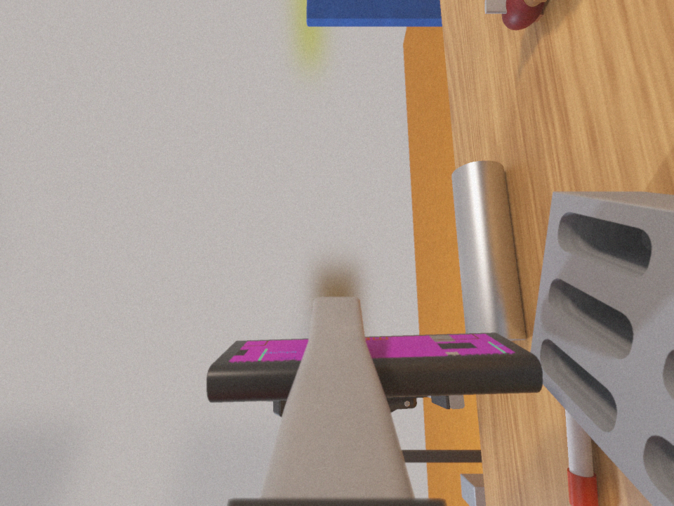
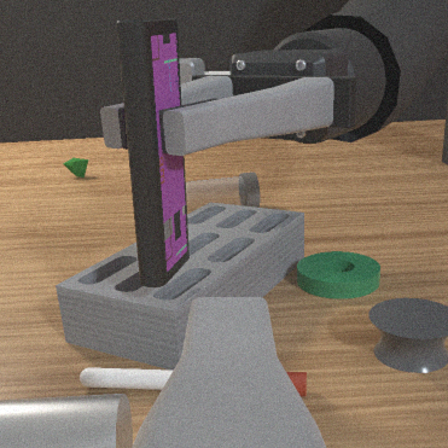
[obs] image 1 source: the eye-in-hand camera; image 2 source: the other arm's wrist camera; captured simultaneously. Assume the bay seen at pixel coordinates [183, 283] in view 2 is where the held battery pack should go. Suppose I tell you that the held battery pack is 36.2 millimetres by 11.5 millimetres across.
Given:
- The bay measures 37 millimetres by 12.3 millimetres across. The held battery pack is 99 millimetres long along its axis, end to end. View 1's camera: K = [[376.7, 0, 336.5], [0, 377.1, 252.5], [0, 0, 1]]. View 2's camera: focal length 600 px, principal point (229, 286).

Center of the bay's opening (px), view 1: (572, 379)
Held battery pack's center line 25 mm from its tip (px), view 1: (440, 361)
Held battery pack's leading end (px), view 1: (514, 359)
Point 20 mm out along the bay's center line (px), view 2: (179, 241)
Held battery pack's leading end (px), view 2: (165, 270)

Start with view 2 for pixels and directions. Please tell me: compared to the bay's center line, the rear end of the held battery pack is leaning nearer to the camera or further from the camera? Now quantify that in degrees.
Nearer, 1.0°

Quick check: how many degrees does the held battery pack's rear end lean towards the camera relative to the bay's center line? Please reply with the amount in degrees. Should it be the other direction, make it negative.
1.0
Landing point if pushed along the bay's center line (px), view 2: (168, 294)

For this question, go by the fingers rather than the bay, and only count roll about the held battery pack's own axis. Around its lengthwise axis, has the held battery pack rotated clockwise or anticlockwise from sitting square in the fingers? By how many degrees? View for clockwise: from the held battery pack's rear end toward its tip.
Anticlockwise, 19.7°
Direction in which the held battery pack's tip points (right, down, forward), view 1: [1.00, -0.03, -0.01]

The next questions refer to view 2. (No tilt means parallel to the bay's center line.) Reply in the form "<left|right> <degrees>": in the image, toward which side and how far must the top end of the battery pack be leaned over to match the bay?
left 1.6

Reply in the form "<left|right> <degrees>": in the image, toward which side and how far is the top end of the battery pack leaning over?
right 1.6

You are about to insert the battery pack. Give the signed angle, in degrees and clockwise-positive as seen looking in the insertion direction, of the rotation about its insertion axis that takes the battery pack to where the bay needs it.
+12.6°
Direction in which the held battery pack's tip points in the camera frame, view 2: [0.02, 0.91, 0.42]
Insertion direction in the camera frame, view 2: [0.05, 0.91, 0.41]

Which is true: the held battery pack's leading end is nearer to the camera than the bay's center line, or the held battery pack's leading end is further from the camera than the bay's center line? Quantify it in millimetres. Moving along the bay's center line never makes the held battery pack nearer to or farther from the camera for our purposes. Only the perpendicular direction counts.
Nearer, 11.1 mm
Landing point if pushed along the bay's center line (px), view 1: (548, 359)
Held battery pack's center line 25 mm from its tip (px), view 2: (162, 214)
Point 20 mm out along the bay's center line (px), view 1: (506, 379)

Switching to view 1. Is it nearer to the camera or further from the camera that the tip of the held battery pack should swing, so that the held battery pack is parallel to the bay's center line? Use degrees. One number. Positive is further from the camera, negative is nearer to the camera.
0.8

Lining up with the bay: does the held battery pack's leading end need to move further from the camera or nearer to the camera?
Nearer
